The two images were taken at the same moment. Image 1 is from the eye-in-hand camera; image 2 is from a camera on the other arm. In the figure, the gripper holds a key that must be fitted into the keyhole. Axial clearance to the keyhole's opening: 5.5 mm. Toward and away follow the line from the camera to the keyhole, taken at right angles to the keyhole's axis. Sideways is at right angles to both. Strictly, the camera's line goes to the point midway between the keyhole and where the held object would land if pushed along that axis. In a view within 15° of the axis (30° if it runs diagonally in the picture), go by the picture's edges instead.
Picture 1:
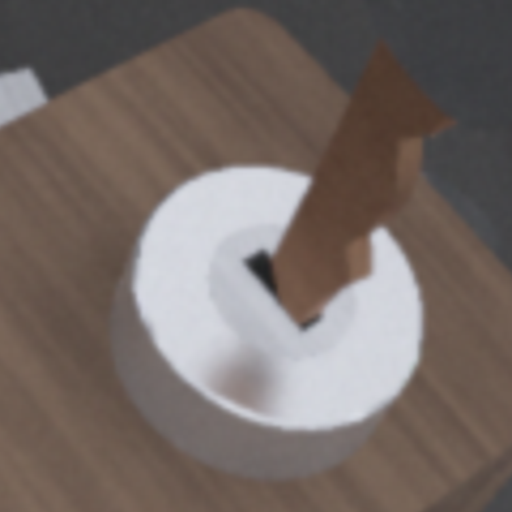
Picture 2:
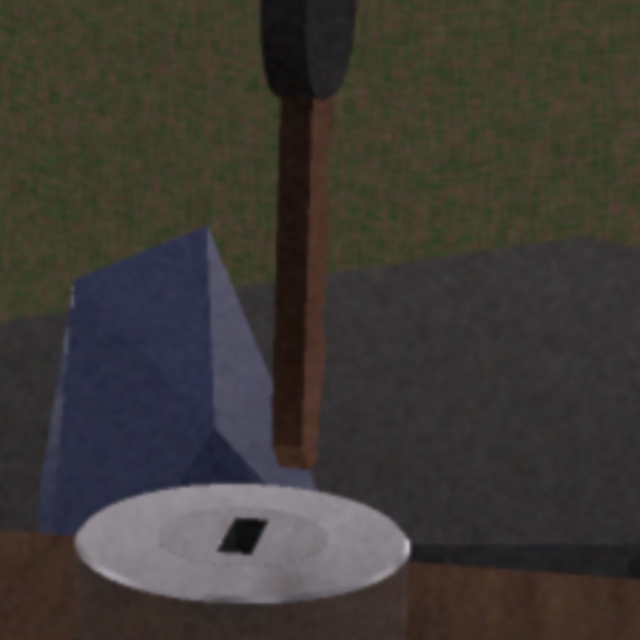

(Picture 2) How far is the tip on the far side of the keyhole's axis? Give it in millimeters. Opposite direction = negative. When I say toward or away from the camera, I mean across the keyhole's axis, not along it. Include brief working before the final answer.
Picture 2: tip at x=297, y=464, keyhole at x=243, y=536
Picture 1: tip at x=299, y=309, keyhole at x=282, y=289
Let g be the gap along the axis, d the offset away from picture 2's camera, and s the offset to the right in picture 2
s ≈ 4.6 mm
In picture 2 it looks 6.3 mm out along the axis: 0.94 g + 0.34 d = 6.3
In picture 1 it looks 2.2 mm across the axis (right is positive): 0.96 d - 0.27 s = 2.2
Solving: g = 5.4 mm, d = 3.6 mm
Answer: 3.6
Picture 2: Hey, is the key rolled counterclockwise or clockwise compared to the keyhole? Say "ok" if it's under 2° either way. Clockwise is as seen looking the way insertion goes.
Clockwise
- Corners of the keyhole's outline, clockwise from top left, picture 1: x=240, y=261, x=263, y=247, x=324, y=318, x=301, y=333
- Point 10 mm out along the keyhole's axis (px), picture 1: x=316, y=226
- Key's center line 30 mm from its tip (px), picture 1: x=416, y=92
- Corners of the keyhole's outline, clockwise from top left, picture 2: x=235, y=517, x=269, y=520, x=251, y=555, x=215, y=552
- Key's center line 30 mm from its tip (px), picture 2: x=307, y=126
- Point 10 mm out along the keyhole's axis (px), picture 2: x=245, y=425
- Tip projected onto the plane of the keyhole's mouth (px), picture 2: x=296, y=523
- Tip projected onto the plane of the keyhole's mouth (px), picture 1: x=281, y=342
